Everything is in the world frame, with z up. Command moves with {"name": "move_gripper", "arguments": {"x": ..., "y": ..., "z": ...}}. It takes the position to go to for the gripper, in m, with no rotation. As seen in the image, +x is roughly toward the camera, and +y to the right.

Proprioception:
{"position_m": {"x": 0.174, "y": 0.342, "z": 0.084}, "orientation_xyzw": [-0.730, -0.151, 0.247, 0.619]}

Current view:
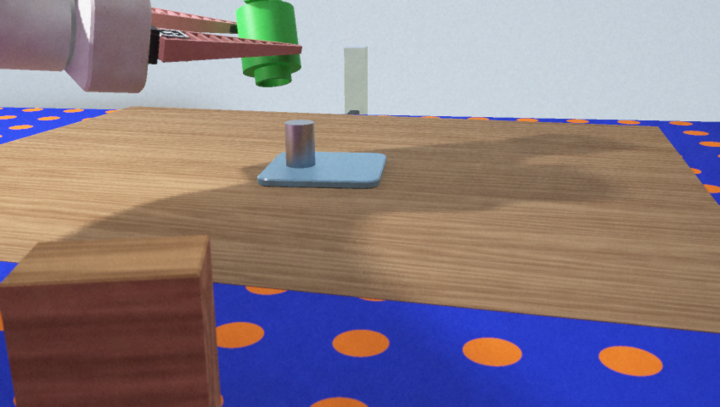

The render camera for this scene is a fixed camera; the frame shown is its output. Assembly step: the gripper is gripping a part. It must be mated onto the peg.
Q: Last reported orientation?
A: [-0.730, -0.151, 0.247, 0.619]
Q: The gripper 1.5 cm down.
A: {"name": "move_gripper", "arguments": {"x": 0.174, "y": 0.342, "z": 0.069}}
